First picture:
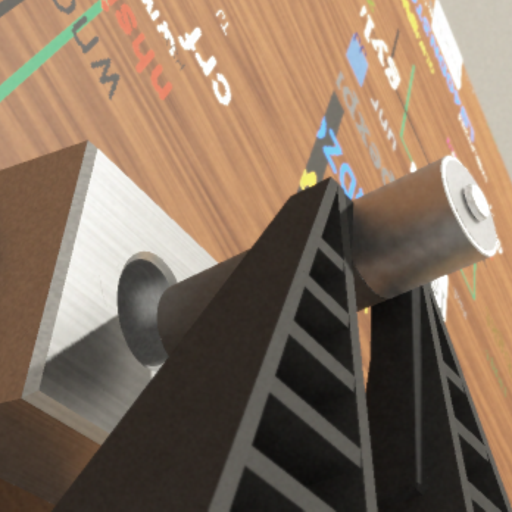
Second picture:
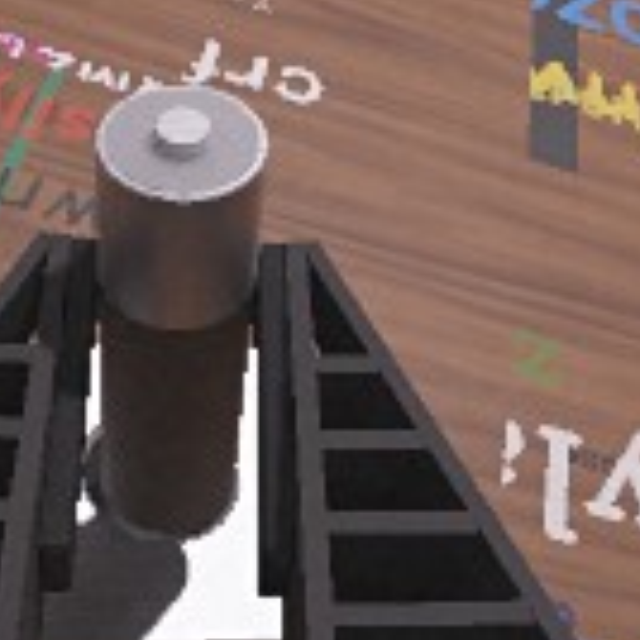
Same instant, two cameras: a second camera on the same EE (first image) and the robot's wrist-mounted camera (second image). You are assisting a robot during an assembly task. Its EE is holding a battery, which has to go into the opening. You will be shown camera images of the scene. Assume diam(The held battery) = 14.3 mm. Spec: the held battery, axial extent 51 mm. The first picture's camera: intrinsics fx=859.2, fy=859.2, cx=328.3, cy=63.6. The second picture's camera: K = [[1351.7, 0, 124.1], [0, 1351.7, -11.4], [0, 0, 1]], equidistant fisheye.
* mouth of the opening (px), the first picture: (153, 310)
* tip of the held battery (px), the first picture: (187, 329)
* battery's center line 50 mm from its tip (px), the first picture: (471, 204)
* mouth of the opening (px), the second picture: (159, 473)
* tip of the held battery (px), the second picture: (169, 480)
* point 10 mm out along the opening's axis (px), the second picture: (176, 426)
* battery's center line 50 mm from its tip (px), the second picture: (182, 137)
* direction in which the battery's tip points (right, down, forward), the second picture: [0.00, 0.82, 0.58]
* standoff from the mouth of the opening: 8 mm
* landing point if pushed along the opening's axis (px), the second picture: (154, 517)
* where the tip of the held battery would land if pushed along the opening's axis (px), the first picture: (143, 341)
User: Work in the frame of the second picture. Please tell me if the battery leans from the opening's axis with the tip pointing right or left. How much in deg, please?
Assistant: right, 10 degrees
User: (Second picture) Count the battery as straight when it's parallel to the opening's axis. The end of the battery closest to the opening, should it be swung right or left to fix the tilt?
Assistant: It should be swung left.
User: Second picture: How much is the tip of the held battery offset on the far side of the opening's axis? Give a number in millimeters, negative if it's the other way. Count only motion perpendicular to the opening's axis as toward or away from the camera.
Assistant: -6
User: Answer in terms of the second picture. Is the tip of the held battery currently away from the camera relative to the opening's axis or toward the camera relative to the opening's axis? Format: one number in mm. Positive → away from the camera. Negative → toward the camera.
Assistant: -6
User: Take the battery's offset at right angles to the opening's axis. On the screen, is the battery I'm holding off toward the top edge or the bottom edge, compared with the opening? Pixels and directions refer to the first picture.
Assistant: bottom
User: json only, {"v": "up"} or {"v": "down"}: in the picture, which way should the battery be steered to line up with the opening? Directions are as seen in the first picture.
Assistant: {"v": "up"}
